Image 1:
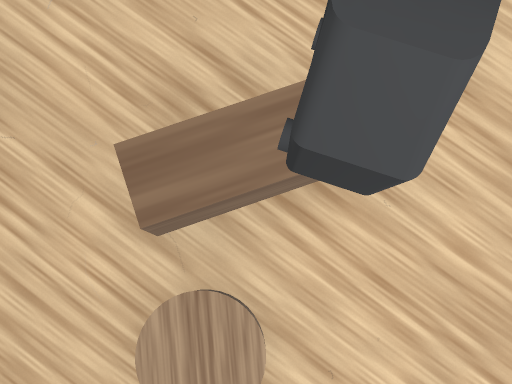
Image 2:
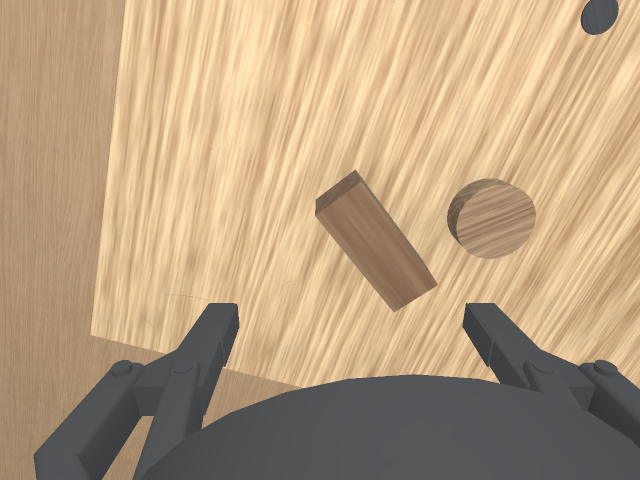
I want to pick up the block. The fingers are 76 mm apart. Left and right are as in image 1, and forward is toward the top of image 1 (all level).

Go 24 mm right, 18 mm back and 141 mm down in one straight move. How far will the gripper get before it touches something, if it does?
All the way
